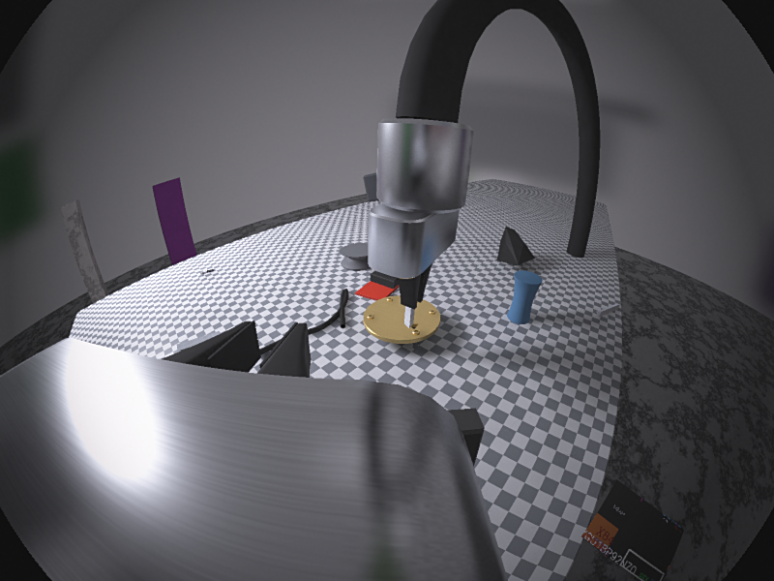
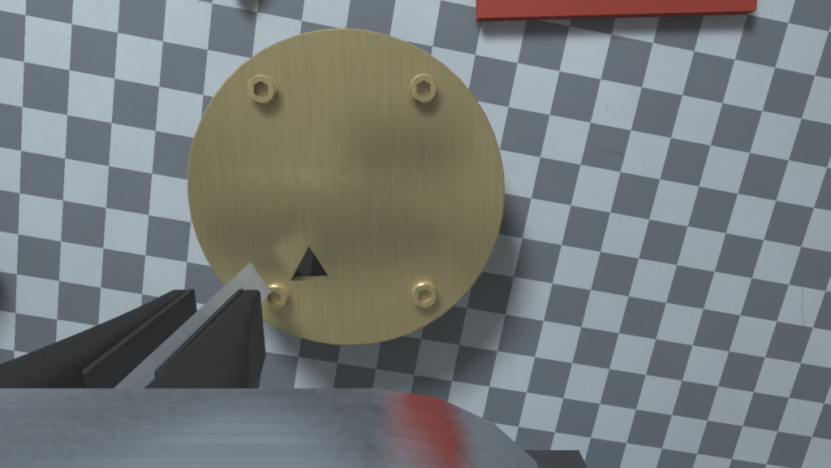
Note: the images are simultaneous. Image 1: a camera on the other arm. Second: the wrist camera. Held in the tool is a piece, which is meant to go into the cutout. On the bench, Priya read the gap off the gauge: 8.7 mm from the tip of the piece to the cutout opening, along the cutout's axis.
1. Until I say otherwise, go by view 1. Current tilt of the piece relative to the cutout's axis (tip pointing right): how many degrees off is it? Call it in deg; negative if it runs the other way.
-3

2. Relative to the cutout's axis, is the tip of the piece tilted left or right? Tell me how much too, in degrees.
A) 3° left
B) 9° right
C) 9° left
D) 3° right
A

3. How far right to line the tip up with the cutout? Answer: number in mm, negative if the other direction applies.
4

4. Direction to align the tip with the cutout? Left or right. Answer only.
right

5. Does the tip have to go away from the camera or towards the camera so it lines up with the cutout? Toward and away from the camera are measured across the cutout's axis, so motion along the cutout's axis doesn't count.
away

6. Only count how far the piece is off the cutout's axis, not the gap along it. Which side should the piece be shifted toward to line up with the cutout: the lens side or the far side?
the far side
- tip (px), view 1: [408, 325]
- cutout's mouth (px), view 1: [413, 325]
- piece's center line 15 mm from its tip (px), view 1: [410, 311]
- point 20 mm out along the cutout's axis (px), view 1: [414, 308]
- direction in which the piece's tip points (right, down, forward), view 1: [-0.03, 0.87, 0.48]
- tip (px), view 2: [251, 282]
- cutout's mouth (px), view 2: [310, 268]
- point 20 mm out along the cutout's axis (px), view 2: [291, 292]
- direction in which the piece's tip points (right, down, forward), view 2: [-0.06, -0.21, 0.98]
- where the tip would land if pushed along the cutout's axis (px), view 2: [263, 272]
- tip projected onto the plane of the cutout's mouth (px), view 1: [408, 332]
